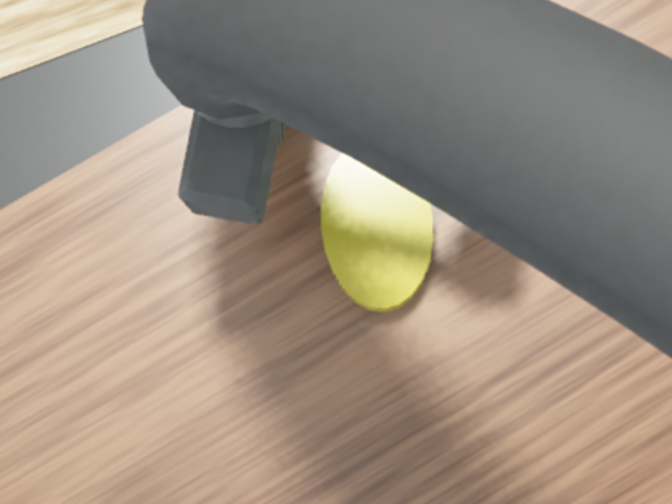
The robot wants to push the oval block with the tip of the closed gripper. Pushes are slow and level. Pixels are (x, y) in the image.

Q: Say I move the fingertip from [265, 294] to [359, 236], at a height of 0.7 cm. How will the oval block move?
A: It slides along with almost no turn.
